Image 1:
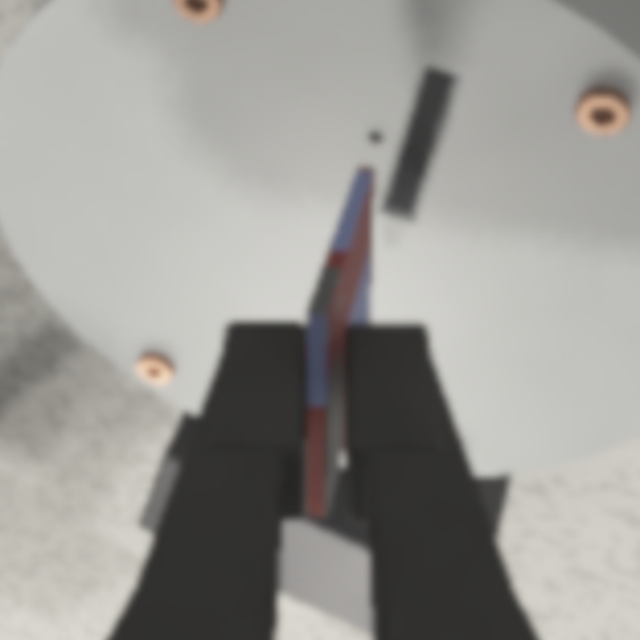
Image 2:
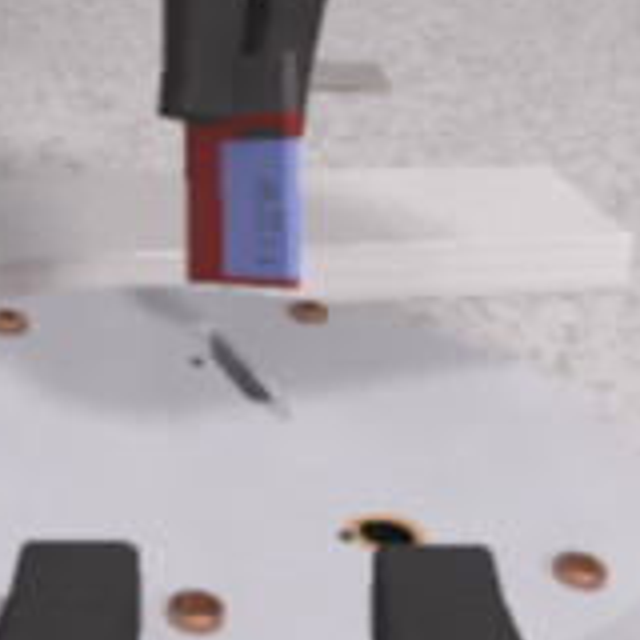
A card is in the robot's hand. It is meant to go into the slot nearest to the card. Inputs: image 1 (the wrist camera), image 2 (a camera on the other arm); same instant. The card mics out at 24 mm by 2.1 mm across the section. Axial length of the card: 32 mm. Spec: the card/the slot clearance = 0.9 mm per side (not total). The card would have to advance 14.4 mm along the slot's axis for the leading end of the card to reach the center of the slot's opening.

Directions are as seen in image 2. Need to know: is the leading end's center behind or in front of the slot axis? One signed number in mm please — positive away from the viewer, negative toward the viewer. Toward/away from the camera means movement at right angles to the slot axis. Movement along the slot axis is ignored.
-6.5
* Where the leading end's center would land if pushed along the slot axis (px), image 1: [386, 173]

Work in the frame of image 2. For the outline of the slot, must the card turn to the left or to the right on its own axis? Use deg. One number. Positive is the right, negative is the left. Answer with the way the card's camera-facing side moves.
-13

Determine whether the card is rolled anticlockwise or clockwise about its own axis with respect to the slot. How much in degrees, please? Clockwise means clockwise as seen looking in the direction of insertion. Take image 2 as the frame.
Anticlockwise, 13 deg
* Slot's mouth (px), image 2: [232, 361]
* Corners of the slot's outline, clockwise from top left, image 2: [188, 326], [212, 325], [279, 398], [253, 400]
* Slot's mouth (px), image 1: [417, 148]
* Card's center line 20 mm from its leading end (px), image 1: [337, 348]

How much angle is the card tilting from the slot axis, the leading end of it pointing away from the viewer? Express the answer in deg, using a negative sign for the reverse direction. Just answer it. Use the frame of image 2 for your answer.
-17
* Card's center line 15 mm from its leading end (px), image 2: [239, 179]
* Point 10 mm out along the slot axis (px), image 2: [240, 298]
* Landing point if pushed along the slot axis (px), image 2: [228, 379]

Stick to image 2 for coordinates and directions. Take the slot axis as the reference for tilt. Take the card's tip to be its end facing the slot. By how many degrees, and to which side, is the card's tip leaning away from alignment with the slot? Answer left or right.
9 degrees, right
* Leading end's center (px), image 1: [364, 255]
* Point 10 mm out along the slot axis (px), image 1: [404, 204]
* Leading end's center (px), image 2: [241, 285]
